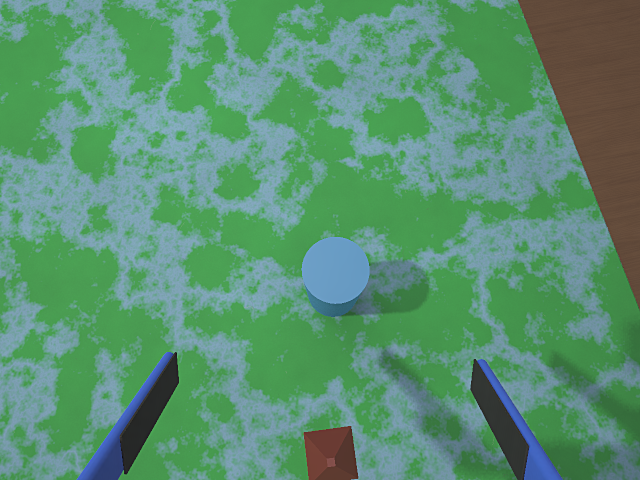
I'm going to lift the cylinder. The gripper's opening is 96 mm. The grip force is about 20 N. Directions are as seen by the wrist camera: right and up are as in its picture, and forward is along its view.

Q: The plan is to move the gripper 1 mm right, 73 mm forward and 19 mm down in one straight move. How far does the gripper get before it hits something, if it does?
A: All the way
